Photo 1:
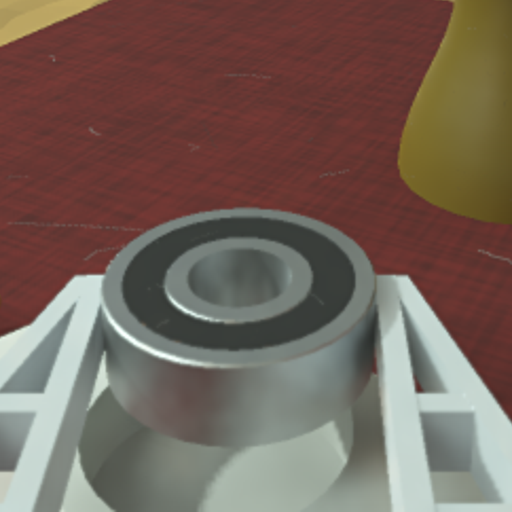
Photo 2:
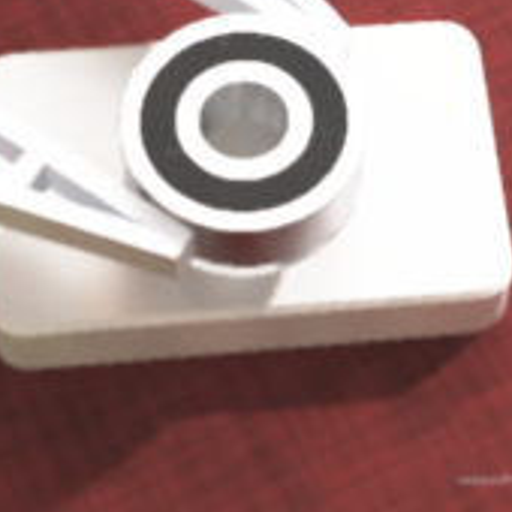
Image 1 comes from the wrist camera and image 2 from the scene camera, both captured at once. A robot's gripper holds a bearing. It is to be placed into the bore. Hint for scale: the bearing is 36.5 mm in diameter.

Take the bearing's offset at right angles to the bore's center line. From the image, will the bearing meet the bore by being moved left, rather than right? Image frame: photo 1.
Yes
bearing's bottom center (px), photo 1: (241, 350)
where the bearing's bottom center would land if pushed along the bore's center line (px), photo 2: (244, 191)
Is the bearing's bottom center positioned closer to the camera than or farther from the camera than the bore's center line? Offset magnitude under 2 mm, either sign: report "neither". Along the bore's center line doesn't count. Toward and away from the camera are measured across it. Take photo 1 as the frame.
farther
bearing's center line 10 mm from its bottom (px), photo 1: (239, 287)
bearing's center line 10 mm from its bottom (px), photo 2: (244, 125)
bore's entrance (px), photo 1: (217, 426)
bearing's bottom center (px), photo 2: (244, 158)
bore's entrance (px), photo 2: (242, 166)
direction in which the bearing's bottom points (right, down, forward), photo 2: [-0.01, 0.54, 0.84]
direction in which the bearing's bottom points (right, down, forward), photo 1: [0.00, 0.95, 0.31]
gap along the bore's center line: 0.0103 m
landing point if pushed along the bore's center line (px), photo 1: (243, 412)
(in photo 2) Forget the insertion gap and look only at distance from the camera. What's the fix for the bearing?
Move it away from the camera.
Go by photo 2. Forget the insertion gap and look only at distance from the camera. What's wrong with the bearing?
Too close to the camera.
